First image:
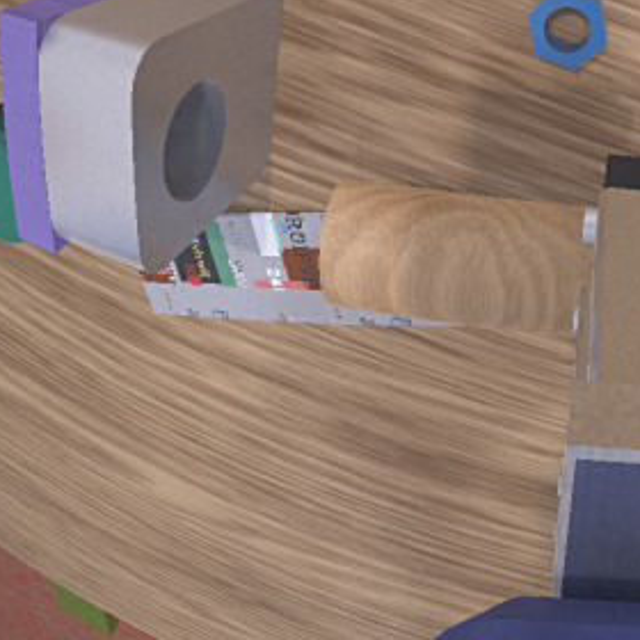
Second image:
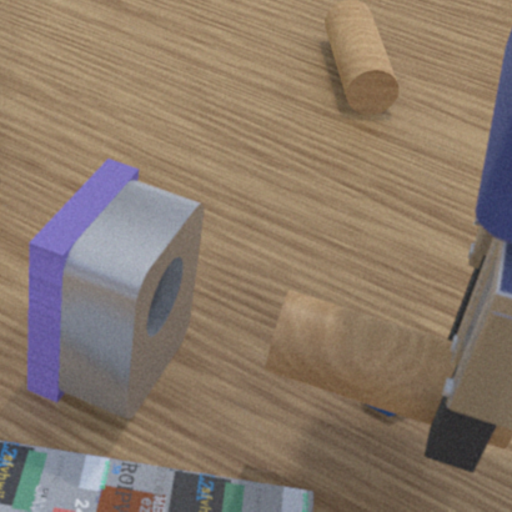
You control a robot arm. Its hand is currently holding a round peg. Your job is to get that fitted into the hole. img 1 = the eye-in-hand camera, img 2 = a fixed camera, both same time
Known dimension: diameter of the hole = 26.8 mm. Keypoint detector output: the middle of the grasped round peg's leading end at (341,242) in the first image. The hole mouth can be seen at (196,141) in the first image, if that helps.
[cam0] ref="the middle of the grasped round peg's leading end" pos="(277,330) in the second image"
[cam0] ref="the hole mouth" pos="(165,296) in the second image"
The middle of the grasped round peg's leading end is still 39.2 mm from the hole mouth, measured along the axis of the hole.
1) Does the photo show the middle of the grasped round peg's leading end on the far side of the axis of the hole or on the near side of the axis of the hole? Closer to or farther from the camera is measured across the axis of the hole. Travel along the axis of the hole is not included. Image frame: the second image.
Near side

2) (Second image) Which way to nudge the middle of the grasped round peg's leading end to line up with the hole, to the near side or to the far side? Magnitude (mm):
Far side, 12 mm

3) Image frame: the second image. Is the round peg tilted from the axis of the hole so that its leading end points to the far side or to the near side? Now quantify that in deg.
Near side, 6 degrees

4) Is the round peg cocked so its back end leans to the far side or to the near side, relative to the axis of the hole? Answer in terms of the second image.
Far side

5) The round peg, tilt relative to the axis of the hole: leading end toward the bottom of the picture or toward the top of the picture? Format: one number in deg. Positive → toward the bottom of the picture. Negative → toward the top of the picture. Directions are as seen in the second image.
3

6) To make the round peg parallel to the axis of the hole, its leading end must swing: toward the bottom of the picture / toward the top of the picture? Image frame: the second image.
Up

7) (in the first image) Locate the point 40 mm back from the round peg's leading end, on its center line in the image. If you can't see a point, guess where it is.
(545,268)

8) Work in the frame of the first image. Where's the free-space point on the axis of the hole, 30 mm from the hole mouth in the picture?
(319,178)

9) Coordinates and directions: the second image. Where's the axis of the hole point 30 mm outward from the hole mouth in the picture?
(252,329)

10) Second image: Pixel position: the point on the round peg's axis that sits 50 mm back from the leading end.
(443,383)

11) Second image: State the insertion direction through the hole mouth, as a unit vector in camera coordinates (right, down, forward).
[-0.90, -0.30, 0.30]

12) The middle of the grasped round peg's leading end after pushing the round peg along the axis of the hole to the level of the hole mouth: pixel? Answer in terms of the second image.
(158,285)

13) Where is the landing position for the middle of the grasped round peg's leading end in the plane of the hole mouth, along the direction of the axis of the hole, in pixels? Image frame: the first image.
(172,189)
